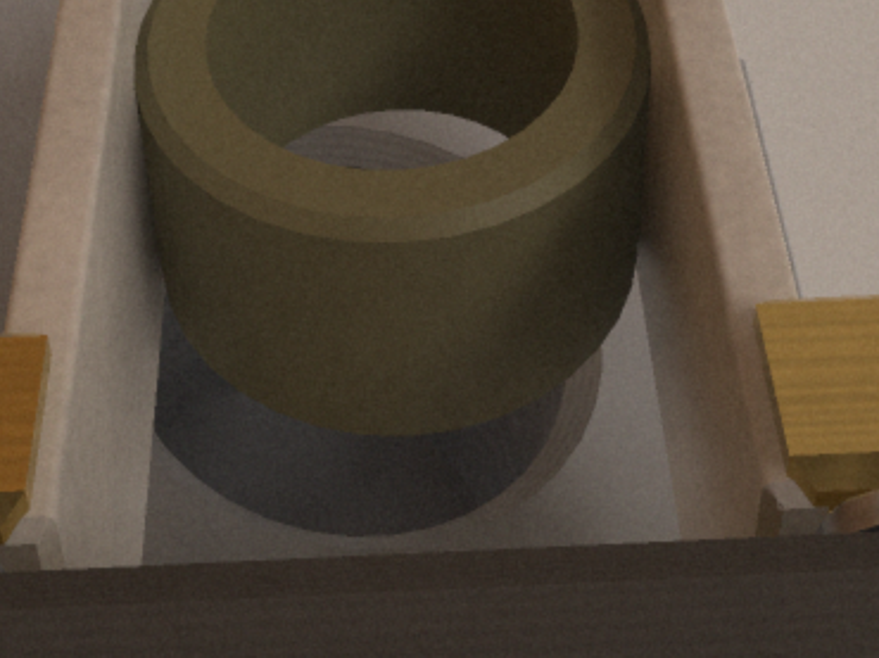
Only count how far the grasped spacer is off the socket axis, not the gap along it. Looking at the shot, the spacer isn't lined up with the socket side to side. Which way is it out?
Right
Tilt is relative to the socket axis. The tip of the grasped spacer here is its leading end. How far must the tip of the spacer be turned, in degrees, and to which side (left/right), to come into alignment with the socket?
10 degrees, left
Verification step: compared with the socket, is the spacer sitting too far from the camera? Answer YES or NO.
NO
